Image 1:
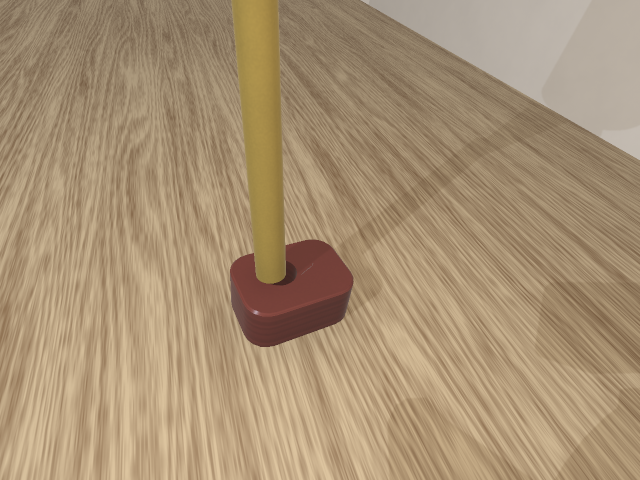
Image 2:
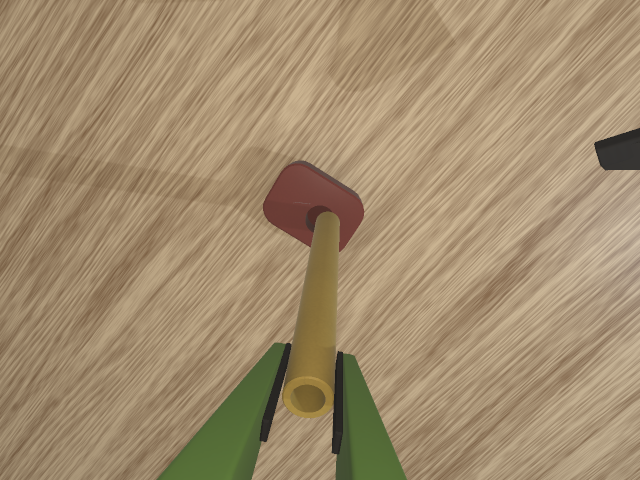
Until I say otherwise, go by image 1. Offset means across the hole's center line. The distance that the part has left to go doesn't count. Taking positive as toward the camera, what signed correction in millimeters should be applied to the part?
-2.7 mm
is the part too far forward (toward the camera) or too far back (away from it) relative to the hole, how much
too far forward, 2.7 mm
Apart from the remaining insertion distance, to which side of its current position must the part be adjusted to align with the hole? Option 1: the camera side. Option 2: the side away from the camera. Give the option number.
2
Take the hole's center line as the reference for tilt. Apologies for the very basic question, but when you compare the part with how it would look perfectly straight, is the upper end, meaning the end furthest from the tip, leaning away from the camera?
Yes
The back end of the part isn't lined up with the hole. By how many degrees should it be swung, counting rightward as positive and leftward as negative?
+5°
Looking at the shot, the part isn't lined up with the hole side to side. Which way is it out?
Left
